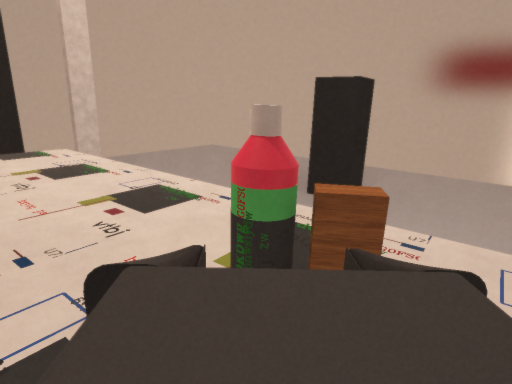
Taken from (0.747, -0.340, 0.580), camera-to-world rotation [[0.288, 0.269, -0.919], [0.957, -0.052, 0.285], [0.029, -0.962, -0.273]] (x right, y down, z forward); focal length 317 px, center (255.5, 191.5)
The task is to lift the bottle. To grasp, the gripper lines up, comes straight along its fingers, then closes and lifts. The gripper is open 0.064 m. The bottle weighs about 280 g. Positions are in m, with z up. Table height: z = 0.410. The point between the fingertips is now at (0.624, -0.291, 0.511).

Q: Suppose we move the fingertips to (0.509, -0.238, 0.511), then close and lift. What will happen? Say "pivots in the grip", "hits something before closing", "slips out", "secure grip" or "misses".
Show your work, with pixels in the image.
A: Open fingertips: (249, 187) and (325, 189)
Their height above the table: 0.101 m
Way in: a finger hits the bottle at (249, 181).
Answer: hits something before closing

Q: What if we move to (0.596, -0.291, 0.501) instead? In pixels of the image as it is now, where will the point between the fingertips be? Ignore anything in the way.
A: (257, 252)

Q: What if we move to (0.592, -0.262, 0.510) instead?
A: (304, 228)

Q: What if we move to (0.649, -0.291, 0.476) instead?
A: (291, 361)

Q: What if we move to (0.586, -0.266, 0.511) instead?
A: (293, 224)

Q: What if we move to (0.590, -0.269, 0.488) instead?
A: (288, 262)

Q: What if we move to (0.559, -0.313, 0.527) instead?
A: (207, 190)

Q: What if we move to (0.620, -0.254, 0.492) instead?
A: (338, 281)

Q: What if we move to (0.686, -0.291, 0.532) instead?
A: (359, 295)
